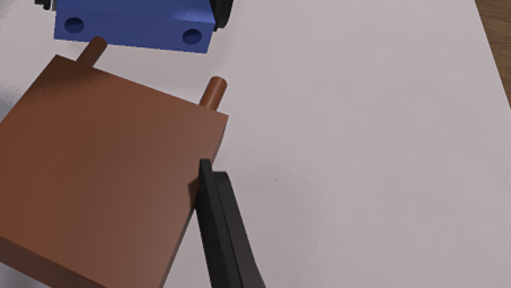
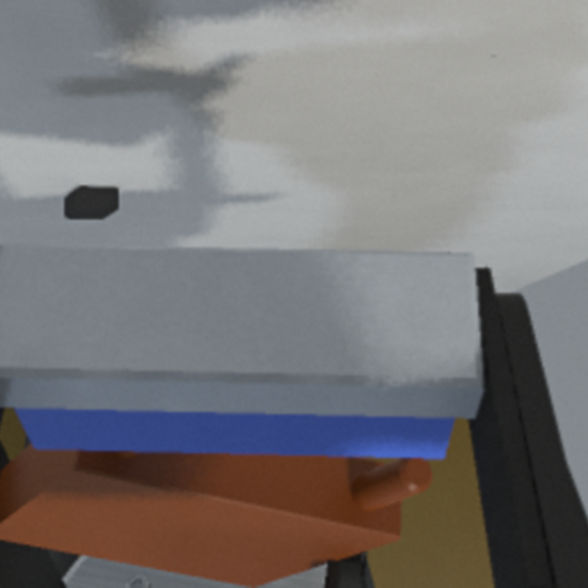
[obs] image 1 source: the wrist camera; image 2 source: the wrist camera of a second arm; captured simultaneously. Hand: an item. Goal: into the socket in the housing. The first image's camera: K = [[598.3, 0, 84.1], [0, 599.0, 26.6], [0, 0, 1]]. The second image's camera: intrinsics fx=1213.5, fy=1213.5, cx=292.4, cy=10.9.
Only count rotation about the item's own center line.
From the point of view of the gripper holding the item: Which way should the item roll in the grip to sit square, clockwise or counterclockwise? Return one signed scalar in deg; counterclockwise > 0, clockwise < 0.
+4
